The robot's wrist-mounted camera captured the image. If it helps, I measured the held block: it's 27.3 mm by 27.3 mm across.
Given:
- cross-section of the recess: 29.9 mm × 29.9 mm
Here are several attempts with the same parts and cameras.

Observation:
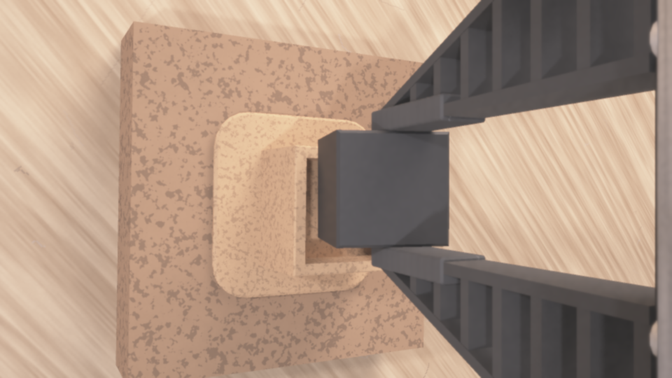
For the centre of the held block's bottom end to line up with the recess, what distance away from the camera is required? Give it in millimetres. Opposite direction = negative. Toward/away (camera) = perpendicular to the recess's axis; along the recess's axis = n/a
-0.5
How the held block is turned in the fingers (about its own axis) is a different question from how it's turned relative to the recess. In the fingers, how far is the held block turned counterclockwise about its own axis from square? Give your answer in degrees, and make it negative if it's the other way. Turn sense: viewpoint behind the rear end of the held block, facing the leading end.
0
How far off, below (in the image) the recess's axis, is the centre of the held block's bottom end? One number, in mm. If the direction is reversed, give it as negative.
-6.5
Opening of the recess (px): (352, 210)

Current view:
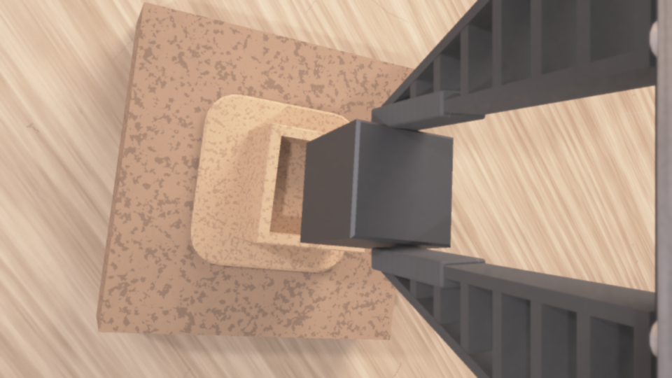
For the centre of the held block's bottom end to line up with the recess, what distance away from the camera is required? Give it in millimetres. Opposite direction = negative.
0.7
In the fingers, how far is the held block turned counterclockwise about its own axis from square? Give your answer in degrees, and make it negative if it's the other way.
-7
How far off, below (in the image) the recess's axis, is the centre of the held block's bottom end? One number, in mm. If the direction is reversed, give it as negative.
2.1
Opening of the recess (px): (320, 190)

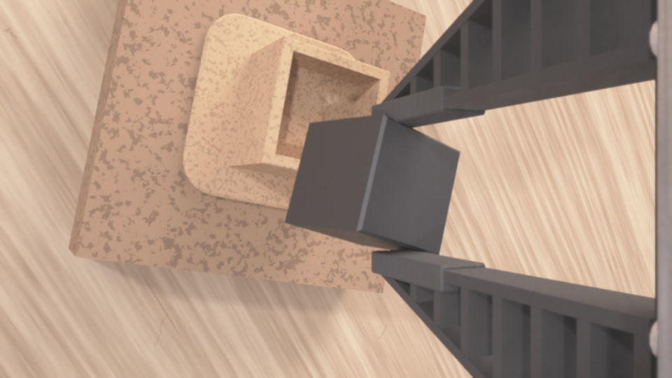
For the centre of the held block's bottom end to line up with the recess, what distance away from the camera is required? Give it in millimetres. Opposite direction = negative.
6.2
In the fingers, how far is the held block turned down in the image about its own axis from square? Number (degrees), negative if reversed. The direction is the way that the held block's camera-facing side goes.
-16
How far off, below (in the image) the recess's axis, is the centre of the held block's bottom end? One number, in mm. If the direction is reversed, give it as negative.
20.4
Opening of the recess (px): (330, 114)

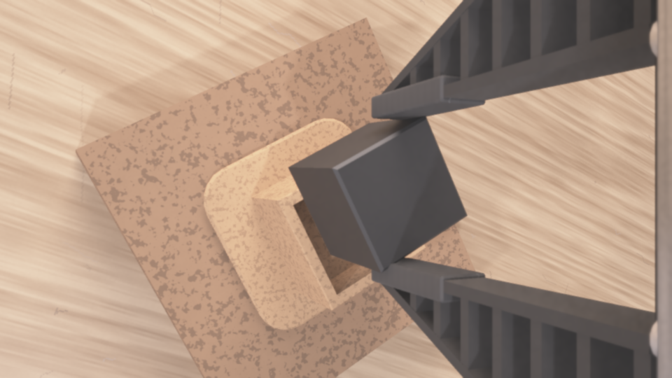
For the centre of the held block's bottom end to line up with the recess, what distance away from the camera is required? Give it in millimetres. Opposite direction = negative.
7.3
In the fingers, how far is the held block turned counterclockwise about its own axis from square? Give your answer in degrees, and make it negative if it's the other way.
28
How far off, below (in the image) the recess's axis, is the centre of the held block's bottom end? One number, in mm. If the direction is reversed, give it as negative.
-10.5
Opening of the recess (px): (356, 225)

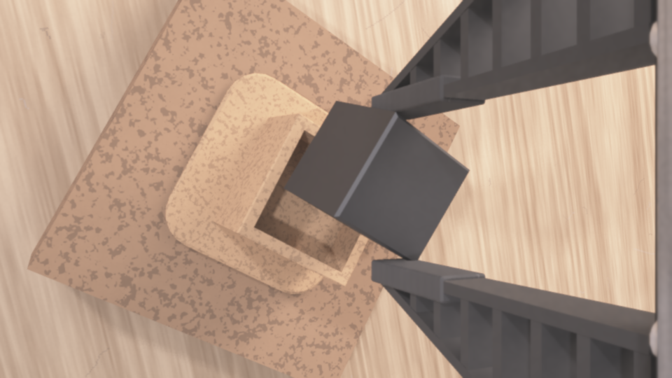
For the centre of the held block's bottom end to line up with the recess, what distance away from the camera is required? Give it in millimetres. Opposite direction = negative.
-3.8
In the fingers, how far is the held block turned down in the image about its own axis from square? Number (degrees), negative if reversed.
-28
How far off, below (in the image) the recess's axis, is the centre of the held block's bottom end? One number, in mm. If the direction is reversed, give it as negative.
-10.4
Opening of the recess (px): (323, 202)
